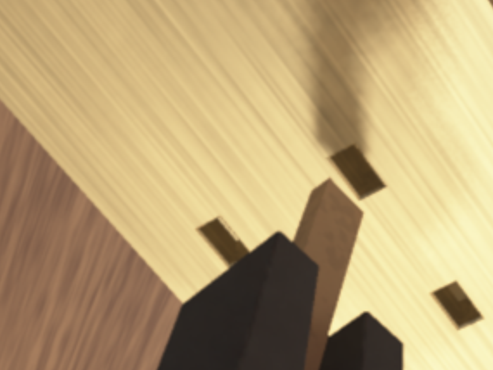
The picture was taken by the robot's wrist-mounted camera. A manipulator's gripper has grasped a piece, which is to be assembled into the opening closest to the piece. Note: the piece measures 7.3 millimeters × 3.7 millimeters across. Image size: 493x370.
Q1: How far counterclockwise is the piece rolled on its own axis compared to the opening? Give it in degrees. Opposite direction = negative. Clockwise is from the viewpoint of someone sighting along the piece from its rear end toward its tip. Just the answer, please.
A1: 9

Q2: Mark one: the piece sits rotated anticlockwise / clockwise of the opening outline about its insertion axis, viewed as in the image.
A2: anticlockwise

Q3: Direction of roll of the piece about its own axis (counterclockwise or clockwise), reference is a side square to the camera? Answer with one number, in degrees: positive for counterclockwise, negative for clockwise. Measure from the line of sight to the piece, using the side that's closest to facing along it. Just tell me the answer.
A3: -32

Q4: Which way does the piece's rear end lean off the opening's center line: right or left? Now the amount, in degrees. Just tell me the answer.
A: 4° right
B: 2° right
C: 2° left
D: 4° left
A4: D

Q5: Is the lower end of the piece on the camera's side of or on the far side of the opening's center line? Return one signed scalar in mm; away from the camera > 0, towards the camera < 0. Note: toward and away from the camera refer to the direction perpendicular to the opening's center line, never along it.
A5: 2

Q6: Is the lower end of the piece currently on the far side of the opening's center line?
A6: Yes
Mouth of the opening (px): (356, 172)
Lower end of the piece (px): (337, 201)
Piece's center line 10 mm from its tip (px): (325, 239)
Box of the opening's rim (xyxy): [329, 145, 384, 198]
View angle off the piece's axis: 34°
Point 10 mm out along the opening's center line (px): (350, 210)
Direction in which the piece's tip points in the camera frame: [0.18, -0.58, 0.80]
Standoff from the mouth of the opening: 6 mm
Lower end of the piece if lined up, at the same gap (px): (353, 193)
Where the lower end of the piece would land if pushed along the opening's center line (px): (341, 179)
